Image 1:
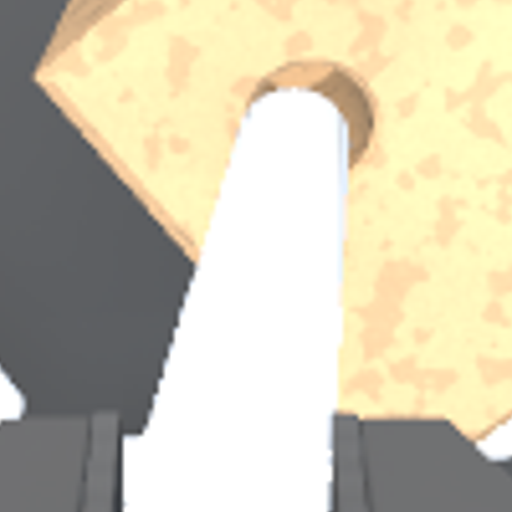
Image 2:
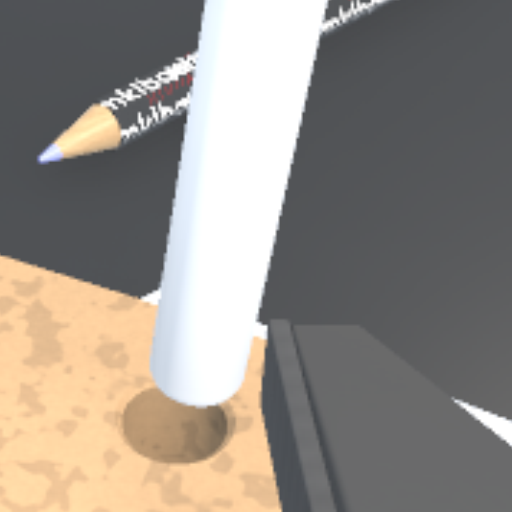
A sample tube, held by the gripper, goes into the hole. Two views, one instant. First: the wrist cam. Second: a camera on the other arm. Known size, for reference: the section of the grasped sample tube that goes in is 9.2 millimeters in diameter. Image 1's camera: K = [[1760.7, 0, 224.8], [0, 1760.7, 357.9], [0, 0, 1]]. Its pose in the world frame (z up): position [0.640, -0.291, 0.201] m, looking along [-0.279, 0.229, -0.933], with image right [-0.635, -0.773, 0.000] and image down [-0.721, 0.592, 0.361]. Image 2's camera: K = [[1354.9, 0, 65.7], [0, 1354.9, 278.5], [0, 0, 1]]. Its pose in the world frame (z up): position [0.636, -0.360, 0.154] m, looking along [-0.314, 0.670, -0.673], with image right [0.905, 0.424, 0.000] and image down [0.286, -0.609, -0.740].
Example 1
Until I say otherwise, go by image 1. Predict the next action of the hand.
Swing the sample tube's rear end 5 degrees to the right, pivoting on its tip. Move the sample tube 1.8 mm to the right. Then push it straight in.
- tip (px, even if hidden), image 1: (293, 140)
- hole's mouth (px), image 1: (312, 127)
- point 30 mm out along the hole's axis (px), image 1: (332, 230)
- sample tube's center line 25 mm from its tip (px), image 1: (278, 228)
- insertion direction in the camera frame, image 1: [0.00, -0.36, 0.93]
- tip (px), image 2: (195, 375)
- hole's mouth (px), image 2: (175, 418)
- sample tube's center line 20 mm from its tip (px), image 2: (226, 211)
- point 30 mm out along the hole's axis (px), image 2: (194, 178)
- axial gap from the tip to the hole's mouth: 5.4 mm
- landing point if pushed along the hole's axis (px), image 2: (191, 413)
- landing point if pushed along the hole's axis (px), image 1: (291, 124)
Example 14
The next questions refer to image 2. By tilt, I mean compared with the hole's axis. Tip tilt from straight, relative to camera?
2° toward the camera.
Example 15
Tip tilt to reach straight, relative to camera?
2° away from the camera.
